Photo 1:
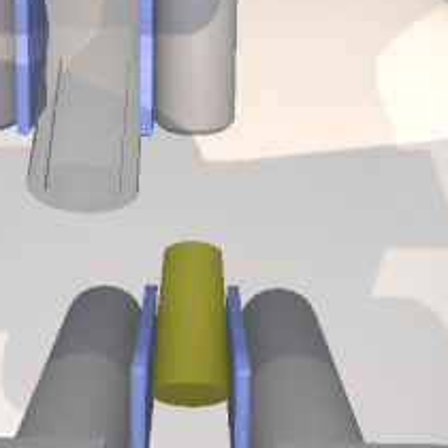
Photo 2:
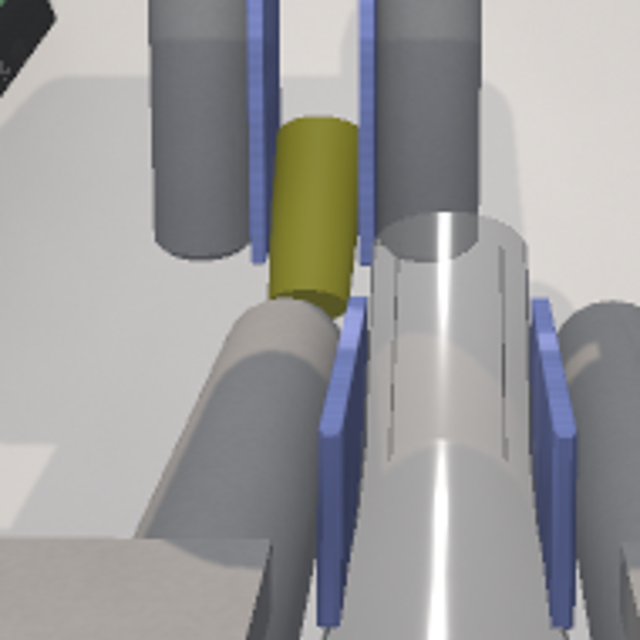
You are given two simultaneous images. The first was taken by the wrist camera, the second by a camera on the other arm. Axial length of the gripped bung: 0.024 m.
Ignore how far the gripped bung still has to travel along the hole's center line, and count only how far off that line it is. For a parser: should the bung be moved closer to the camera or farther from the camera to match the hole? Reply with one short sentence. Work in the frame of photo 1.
It should be moved closer to the camera.
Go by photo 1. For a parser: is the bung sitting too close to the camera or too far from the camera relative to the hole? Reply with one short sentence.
It is too far from the camera.
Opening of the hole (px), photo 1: [82, 189]
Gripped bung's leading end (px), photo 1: [192, 254]
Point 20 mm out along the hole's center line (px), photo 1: [70, 312]
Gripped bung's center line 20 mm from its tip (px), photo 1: [190, 368]
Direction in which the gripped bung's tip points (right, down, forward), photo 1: [0.02, -0.77, 0.64]
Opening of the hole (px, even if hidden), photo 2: [449, 250]
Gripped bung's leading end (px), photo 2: [308, 306]
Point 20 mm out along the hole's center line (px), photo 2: [451, 106]
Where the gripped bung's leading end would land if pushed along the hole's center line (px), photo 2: [306, 325]
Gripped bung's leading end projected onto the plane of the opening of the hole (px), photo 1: [193, 240]
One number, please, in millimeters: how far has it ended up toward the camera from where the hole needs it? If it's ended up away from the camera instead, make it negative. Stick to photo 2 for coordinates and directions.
-21.0 mm
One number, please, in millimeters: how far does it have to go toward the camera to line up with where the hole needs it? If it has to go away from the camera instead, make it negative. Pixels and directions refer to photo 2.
+21.0 mm
